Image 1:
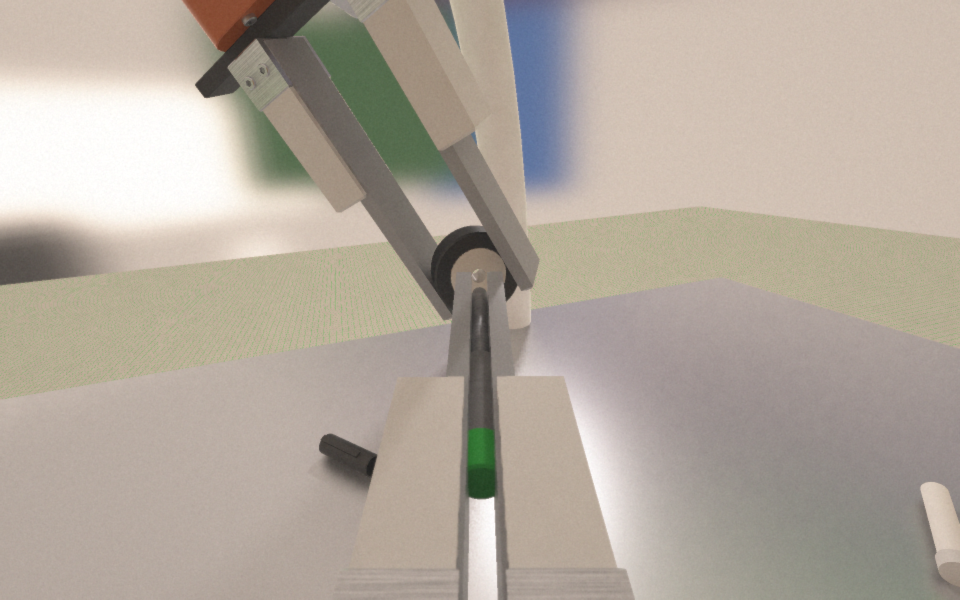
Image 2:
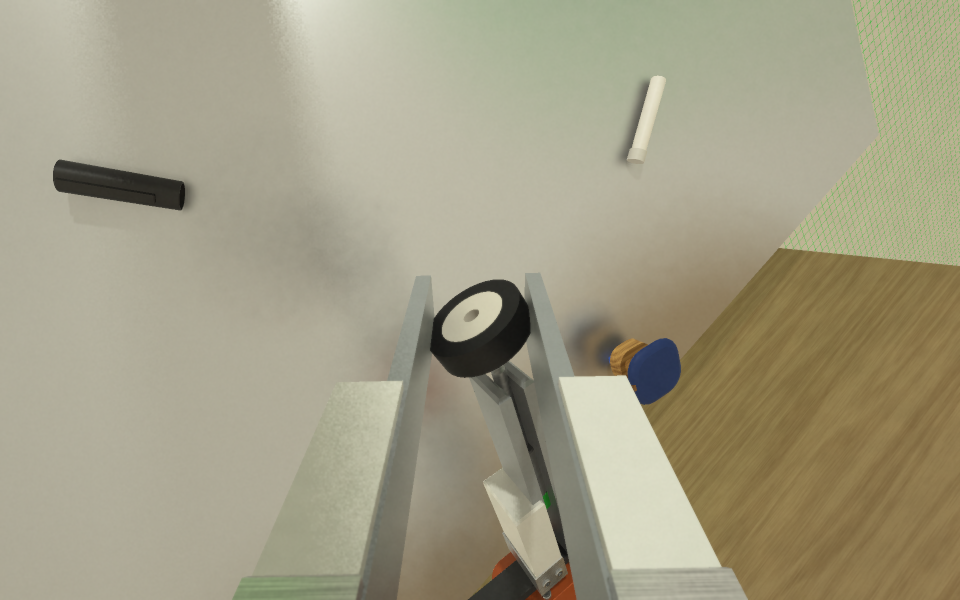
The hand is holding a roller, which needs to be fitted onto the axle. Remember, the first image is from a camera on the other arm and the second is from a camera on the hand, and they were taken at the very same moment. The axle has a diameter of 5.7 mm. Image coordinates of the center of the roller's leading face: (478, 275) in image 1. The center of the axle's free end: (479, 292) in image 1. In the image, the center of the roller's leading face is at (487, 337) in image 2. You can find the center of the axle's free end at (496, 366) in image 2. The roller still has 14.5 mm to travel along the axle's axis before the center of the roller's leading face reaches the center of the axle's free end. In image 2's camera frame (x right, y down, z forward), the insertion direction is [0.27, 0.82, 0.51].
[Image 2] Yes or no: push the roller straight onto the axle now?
No. Tilt the roller's back end 14° to the right, pivoting on its leading end. Then slide it straight on.
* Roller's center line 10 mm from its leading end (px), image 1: (473, 268)
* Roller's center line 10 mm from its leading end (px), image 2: (473, 318)
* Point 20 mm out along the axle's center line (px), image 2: (483, 325)
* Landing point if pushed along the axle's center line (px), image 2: (496, 367)
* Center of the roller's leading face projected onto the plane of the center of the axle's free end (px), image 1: (479, 291)
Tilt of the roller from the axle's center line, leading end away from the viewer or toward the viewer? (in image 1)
Toward
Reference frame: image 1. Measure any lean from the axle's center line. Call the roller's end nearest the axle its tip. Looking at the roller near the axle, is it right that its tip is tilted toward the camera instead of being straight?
Yes
